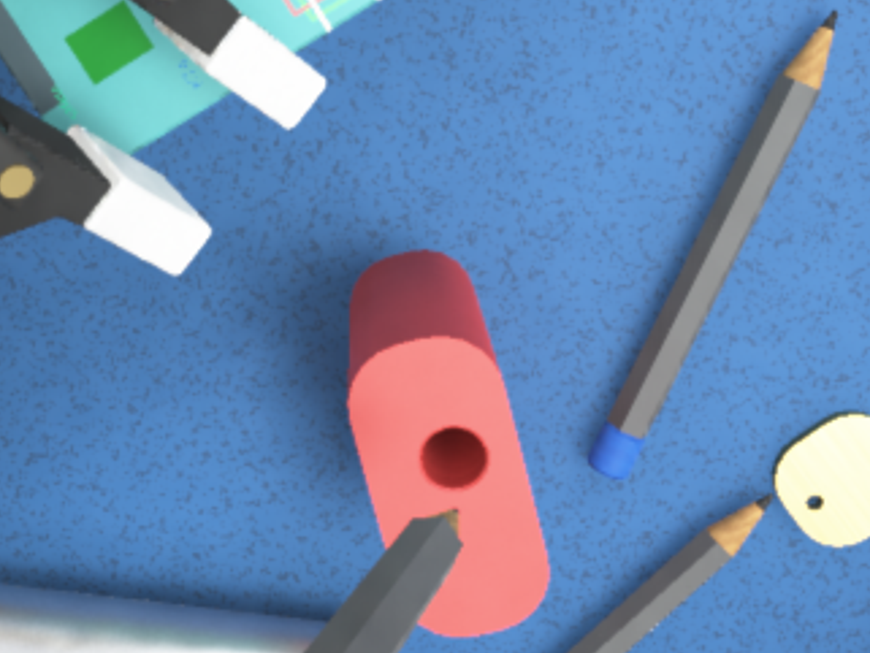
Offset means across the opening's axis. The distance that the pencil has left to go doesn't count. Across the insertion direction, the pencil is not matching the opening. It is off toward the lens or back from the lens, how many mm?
Toward the lens, 3.3 mm.
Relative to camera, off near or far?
Near
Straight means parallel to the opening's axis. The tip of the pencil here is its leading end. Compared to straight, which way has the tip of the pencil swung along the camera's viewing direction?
Away from the camera
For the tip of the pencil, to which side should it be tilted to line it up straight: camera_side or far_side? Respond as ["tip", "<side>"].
["tip", "camera_side"]
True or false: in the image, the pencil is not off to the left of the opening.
False
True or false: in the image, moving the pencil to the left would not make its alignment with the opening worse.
False
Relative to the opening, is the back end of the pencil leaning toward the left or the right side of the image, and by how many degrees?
Toward the left side, 16 degrees
